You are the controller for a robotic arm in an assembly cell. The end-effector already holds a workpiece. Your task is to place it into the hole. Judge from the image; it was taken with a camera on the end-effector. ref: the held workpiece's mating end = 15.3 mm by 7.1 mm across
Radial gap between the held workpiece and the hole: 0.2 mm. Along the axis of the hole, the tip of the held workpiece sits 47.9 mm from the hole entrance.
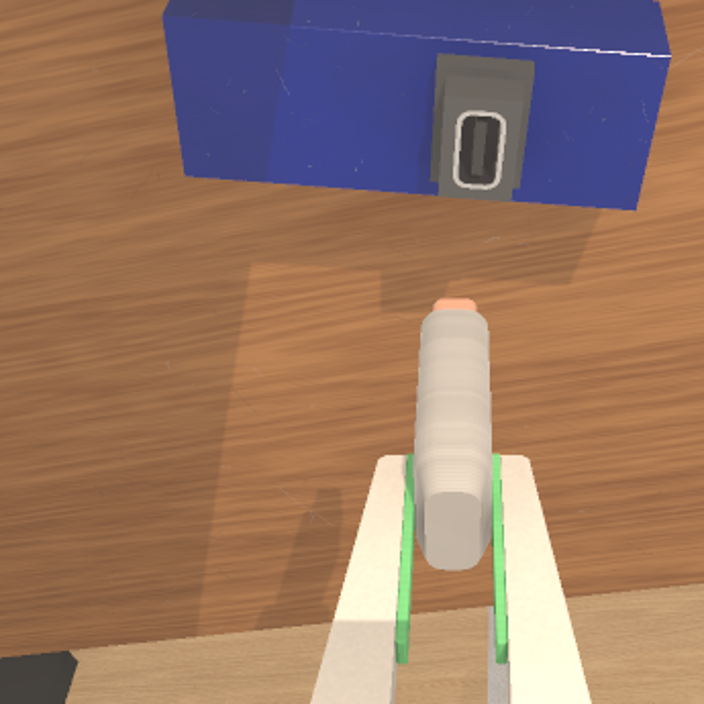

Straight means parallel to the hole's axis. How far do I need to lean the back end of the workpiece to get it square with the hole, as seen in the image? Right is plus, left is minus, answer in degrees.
-2°
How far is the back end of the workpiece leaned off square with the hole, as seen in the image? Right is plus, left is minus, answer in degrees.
2°
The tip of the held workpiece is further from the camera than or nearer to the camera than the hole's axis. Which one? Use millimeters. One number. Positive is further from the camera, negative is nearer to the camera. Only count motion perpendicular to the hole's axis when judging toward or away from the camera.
+5.3
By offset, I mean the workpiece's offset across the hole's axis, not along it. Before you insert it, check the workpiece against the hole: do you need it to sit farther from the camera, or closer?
Closer
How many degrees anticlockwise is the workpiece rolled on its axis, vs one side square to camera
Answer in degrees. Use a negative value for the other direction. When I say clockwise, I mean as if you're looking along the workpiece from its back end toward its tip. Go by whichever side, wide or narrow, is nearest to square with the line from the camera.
+1
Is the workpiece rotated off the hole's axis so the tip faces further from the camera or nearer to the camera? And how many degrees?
Further, 8 degrees
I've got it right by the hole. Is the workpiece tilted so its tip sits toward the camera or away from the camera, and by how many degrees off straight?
Tip away from the camera, 8°
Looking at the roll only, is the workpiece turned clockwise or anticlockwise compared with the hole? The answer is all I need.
Anticlockwise
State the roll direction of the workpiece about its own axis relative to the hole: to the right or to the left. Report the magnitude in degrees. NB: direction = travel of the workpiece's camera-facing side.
Left, 4 degrees
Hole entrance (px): [479, 151]
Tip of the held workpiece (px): [455, 336]
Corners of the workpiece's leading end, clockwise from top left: [433, 297], [476, 297], [476, 372], [434, 372]
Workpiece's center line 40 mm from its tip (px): [453, 502]
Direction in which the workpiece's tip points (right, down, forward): [0.00, -0.60, 0.80]
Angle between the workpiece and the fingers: 0 degrees
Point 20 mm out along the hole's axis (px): [476, 212]
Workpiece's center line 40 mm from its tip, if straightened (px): [444, 530]
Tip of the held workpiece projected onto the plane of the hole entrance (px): [464, 173]
